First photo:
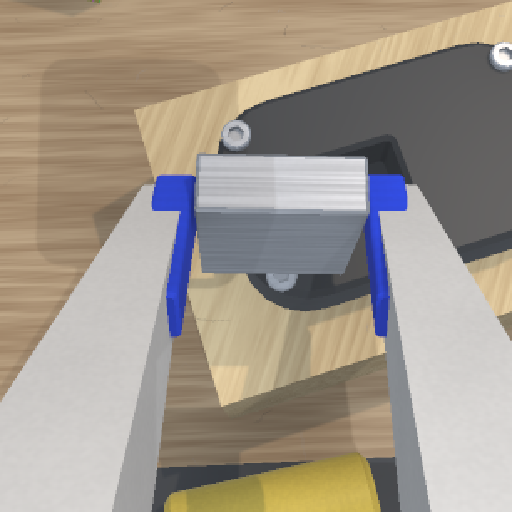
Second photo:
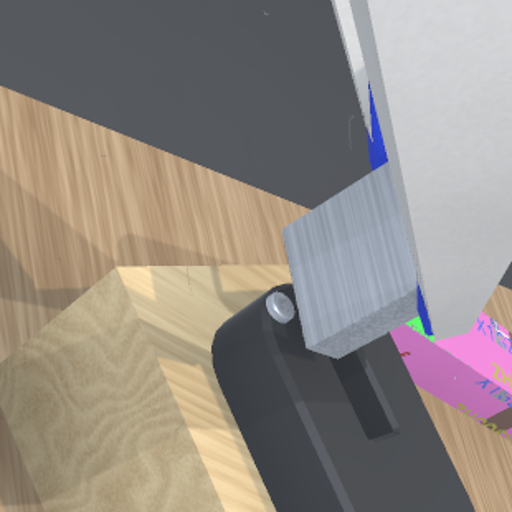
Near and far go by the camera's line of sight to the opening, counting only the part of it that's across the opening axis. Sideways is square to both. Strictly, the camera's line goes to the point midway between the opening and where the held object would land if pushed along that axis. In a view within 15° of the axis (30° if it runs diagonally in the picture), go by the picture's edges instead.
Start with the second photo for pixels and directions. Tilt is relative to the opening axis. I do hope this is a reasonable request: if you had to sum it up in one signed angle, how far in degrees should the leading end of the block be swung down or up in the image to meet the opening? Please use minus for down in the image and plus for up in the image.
-4°

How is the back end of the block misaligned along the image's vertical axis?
Tilted down

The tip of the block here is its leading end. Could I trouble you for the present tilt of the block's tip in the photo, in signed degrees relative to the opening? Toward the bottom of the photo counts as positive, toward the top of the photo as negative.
-4°

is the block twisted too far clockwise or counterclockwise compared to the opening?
clockwise

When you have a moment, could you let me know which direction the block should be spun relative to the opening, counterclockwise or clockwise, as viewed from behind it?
Counterclockwise

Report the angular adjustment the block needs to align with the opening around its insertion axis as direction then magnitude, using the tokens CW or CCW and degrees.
CCW 18

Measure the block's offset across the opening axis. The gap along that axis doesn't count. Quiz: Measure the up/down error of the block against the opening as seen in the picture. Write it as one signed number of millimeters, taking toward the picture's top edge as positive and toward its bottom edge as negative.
+16.5 mm

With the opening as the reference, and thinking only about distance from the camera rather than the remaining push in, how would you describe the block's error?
Closer to the camera than the target
